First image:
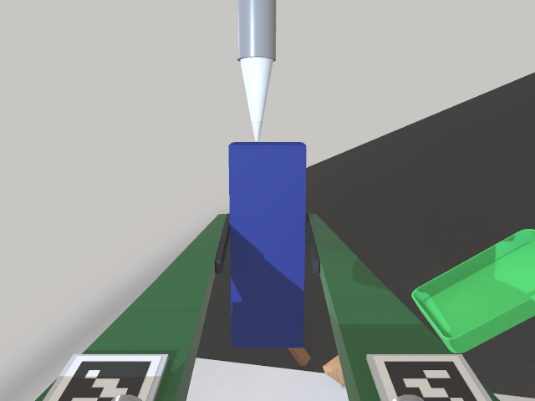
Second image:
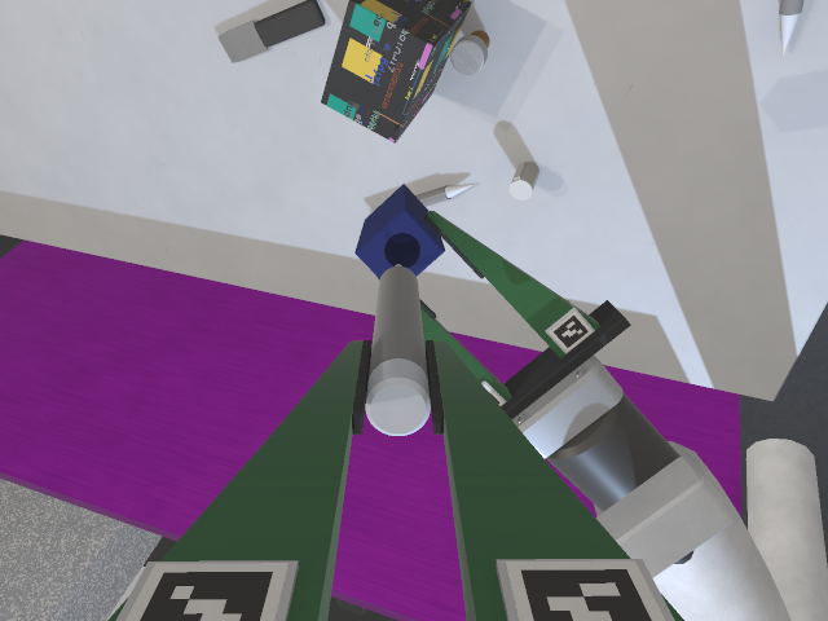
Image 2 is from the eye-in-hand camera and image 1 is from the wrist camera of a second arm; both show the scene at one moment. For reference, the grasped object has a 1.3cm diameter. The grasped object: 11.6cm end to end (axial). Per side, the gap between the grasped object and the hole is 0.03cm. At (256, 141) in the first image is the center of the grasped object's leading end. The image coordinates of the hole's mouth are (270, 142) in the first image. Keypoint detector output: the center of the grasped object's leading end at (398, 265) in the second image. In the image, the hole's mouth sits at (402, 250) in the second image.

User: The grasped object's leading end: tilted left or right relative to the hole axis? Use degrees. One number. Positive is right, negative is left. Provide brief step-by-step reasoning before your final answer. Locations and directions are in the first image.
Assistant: Leading end at (256, 141)
30 mm back along its center line: (256, 50)
If it were straight, that would be at (256, 50)
The difference has a component of 0.0 px left
At about 2.99 px/mm, that's 0.0 / 2.99 = 0.0 mm
Its rear end leans asin(0.0 / 30) = 0° that way
Answer: 0
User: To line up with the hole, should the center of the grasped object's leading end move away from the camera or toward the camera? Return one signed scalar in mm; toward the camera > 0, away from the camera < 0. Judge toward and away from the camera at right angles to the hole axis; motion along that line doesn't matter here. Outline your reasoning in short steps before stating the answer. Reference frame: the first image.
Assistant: The first image: leading end at (256, 141), hole at (270, 142)
The second image: leading end at (398, 265), hole at (402, 250)
Let g be the gap along the axis, d the offset away from the first image's camera, and s the offset to the right in the first image
s ≈ -4.7 mm
In the first image it looks 0.3 mm out along the axis: 1.0 g + 0.01 d = 0.3
In the second image it looks 5.3 mm out along the axis: 0.22 g - 0.73 d - 0.65 s = 5.3
Solving: g = 0.3 mm, d = -3.0 mm
Answer: -3.0
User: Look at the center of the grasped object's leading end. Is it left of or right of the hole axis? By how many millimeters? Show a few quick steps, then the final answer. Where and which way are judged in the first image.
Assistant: Leading end at (256, 141), hole at (270, 142)
Gap along the axis ≈ 0.4 mm
Pushed straight in, it lands at (256, 142)
Its miss has a component of 13.6 px left
Scale that way ≈ 2.86 px/mm
Offset = 13.6 / 2.86 = 4.8 mm
Answer: left, 4.8 mm
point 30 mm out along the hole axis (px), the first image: (270, 53)
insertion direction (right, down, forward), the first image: [0.00, 0.99, 0.16]
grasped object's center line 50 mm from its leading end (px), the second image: (398, 306)
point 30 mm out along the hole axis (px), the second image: (403, 271)
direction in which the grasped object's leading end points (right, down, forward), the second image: [-0.02, -0.31, 0.95]
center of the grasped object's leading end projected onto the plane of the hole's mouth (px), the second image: (398, 265)
